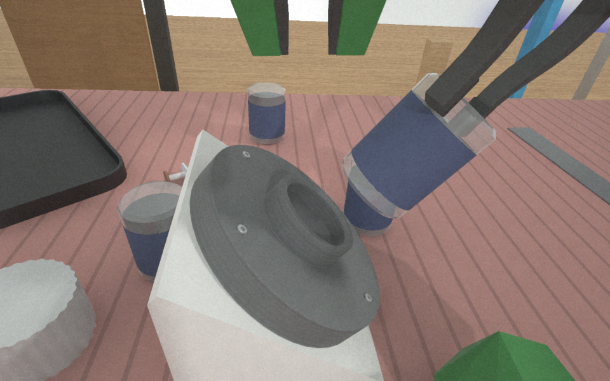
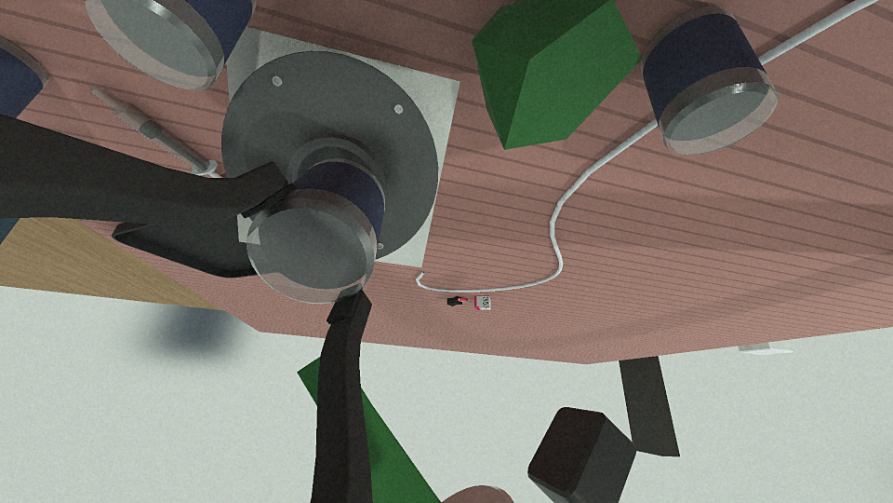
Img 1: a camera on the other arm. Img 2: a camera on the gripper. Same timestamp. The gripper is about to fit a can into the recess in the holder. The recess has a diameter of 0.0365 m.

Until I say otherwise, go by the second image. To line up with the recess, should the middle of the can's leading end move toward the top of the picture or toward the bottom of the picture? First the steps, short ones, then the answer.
Leading end at (343, 199), recess at (335, 186)
Gap along the axis ≈ 25.6 mm
Pushed straight in, it lands at (354, 184)
Its miss has a component of 2.0 px toward the top of the picture
Scale that way ≈ 2.08 px/mm
Offset = 2.0 / 2.08 = 1.0 mm
Final answer: down
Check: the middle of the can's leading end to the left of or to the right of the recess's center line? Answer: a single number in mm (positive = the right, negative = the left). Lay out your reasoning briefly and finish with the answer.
Leading end at (343, 199), recess at (335, 186)
Gap along the axis ≈ 25.6 mm
Pushed straight in, it lands at (354, 184)
Its miss has a component of 18.7 px to the right
Scale that way ≈ 2.12 px/mm
Offset = 18.7 / 2.12 = 8.8 mm
Final answer: 8.8
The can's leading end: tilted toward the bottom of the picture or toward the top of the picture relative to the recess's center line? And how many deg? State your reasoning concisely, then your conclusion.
Leading end at (343, 199)
30 mm back along its center line: (326, 230)
If it were straight, that would be at (325, 226)
The difference has a component of 4.6 px toward the bottom of the picture
At about 2.91 px/mm, that's 4.6 / 2.91 = 1.6 mm
Its rear end leans asin(1.6 / 30) = 3° that way, so its leading end points toward the top of the picture
Final answer: up, 3°
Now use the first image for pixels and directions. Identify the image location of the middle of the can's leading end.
(369, 189)
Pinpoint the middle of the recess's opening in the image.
(319, 210)
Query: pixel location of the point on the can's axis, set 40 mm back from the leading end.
(446, 119)
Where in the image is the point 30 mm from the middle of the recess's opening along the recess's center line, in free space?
(367, 168)
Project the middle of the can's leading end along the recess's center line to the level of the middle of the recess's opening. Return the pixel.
(326, 225)
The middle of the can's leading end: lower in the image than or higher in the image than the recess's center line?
lower
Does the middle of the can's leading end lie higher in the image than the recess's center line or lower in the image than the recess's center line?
lower
